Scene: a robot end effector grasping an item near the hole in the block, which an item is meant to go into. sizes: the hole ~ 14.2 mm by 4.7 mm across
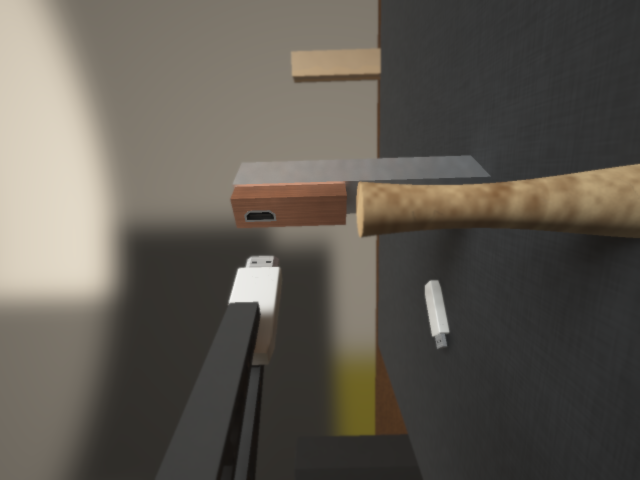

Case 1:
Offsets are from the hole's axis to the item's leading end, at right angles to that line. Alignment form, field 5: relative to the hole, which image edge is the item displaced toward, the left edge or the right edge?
Right edge
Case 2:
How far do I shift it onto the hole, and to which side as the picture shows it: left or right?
6.1 mm to the left
